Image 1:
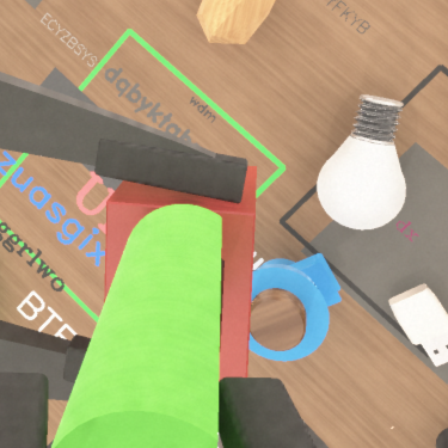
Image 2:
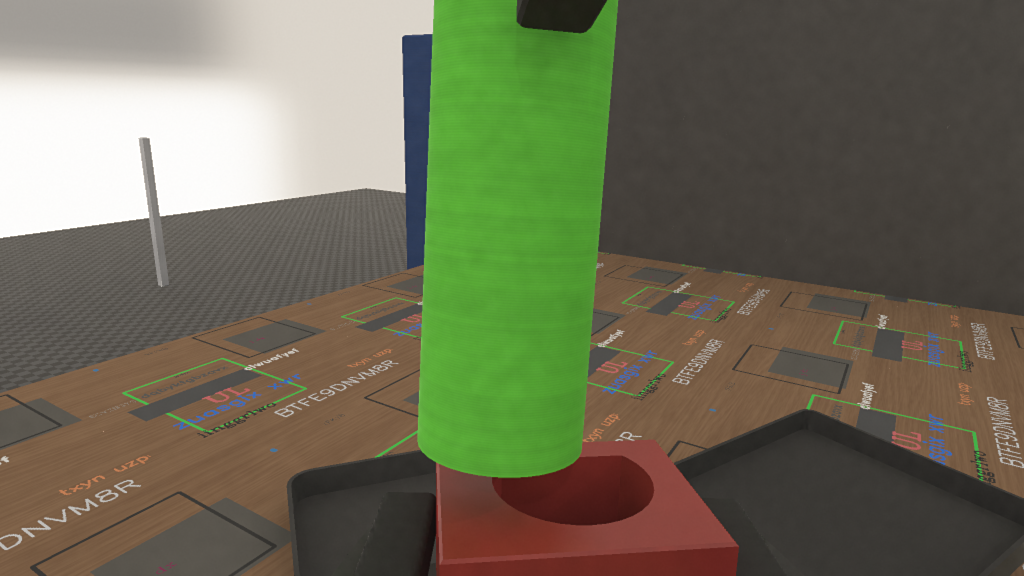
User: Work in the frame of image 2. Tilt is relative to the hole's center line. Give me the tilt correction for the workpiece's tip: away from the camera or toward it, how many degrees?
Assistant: Away from the camera, 3°
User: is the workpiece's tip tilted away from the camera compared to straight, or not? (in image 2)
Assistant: no
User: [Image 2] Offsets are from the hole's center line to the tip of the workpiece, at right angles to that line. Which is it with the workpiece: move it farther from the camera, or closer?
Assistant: Move it farther from the camera, 3 mm.
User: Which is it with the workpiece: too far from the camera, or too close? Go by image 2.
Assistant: Too close to the camera, 3 mm.
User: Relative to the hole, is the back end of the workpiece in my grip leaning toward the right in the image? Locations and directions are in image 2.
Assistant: Yes
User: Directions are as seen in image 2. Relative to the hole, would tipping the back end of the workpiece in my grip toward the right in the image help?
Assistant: No
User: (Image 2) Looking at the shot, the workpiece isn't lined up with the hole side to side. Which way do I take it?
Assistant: Right
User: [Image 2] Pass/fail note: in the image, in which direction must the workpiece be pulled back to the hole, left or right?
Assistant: Right
